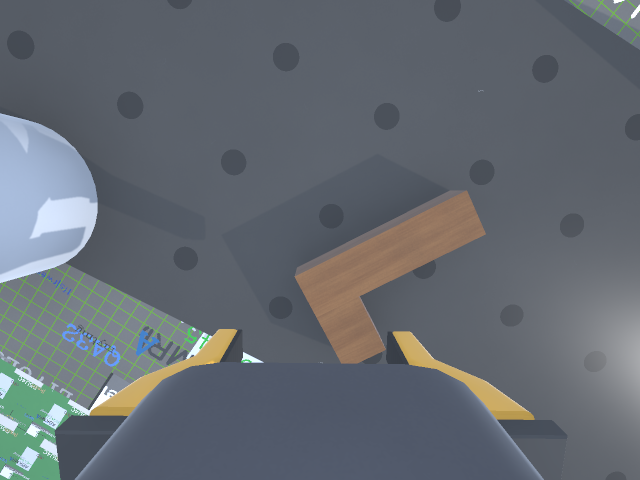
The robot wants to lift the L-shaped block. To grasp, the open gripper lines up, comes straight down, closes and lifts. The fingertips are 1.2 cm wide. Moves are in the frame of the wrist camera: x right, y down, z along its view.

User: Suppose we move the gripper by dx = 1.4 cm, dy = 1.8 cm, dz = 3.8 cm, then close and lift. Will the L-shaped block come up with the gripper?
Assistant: No

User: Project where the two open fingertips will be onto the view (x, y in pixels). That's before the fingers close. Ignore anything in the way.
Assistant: (287, 354) and (398, 356)

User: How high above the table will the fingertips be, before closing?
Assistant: 1.2 cm
